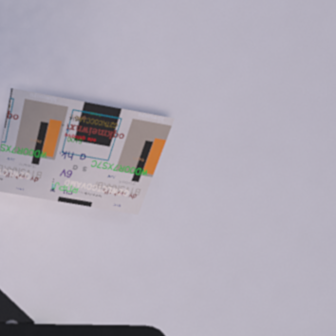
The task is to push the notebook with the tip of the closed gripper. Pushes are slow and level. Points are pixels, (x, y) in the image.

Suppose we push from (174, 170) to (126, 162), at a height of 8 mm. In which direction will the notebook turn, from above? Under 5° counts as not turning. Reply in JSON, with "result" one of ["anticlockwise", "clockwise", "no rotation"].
{"result": "no rotation"}
